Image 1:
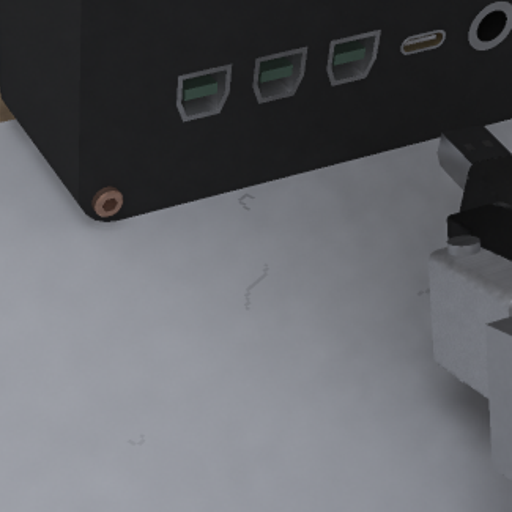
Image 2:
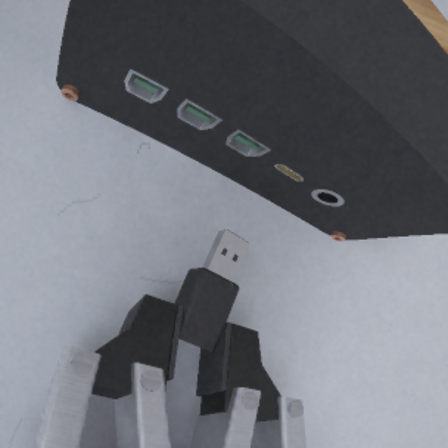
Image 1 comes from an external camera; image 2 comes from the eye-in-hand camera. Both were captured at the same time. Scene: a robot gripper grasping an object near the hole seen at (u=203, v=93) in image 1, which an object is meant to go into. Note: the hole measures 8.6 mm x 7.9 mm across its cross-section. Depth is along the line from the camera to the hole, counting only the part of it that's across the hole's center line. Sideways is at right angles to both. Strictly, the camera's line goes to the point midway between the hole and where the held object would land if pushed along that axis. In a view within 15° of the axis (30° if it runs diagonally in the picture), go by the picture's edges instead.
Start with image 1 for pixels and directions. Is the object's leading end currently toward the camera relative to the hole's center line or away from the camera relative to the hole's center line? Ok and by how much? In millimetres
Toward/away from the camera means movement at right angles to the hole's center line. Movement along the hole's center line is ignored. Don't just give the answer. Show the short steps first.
Image 1: tip at [457, 145], hole at [203, 93]
Image 2: tip at [232, 237], hole at [144, 88]
Let g be the gap along the axis, d the offset away from image 1's camera, and s the offset downward in image 1
s ≈ -23.5 mm
In image 1 it looks 37.4 mm out along the axis: 0.68 g + 0.73 d + 0.05 s = 37.4
In image 2 it looks 39.5 mm across the axis (right is positive): 0.68 d - 0.73 s = 39.5
Solving: g = 21.5 mm, d = 32.9 mm
=> away, 32.9 mm
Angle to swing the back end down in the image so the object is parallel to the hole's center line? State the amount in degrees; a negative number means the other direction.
-4
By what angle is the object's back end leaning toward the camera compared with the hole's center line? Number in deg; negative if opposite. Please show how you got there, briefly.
Tip at [457, 145]
10 mm back along its center line: [487, 176]
If it were straight, that would be at [492, 175]
The difference has a component of 2.4 px toward the camera
At about 3.6 px/mm, that's 2.4 / 3.6 = 0.7 mm
Its back end leans asin(0.7 / 10) = 4° that way, so its tip points away from the camera
=> 4
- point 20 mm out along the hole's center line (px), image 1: [259, 153]
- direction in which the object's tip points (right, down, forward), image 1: [-0.27, -0.60, 0.75]
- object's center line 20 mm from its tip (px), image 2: [202, 305]
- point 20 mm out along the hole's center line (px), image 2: [104, 160]
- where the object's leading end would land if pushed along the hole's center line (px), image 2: [257, 169]
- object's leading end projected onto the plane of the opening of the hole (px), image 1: [388, 85]
